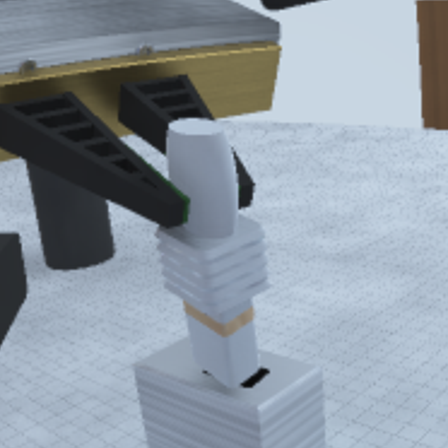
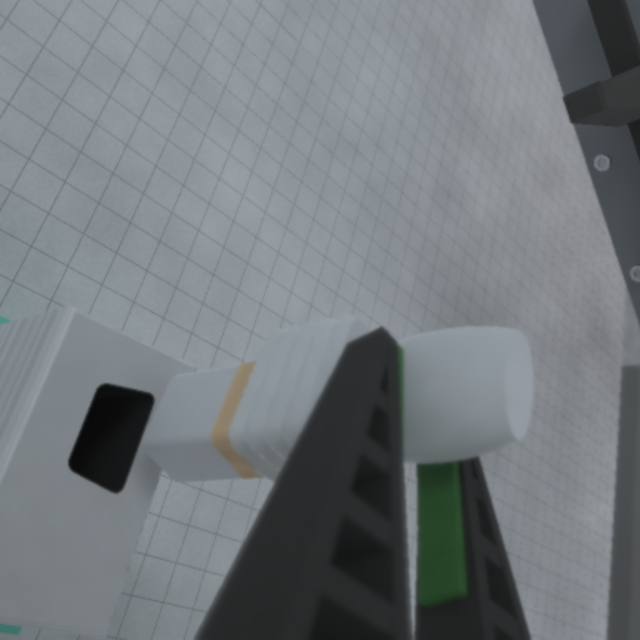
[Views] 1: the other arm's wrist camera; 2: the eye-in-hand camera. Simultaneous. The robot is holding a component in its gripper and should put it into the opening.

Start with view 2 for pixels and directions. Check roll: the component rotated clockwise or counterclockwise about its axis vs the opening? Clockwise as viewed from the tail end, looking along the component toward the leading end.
clockwise
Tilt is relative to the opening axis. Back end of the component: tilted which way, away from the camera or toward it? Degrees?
Away from the camera, 9.2°
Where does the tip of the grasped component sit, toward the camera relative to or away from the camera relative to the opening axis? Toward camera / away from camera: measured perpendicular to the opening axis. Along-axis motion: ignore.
away
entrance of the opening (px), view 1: (237, 372)
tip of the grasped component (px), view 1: (227, 366)
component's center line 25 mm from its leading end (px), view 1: (215, 276)
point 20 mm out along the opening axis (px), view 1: (230, 299)
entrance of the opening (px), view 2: (112, 434)
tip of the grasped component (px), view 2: (177, 424)
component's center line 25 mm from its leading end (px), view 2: (297, 410)
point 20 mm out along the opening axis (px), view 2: (185, 431)
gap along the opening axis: 5.8 mm
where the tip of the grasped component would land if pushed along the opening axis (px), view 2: (157, 425)
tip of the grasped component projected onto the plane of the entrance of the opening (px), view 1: (230, 387)
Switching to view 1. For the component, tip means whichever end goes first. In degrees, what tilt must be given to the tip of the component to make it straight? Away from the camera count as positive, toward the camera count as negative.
-9.6°
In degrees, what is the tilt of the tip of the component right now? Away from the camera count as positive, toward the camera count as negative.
+9.6°
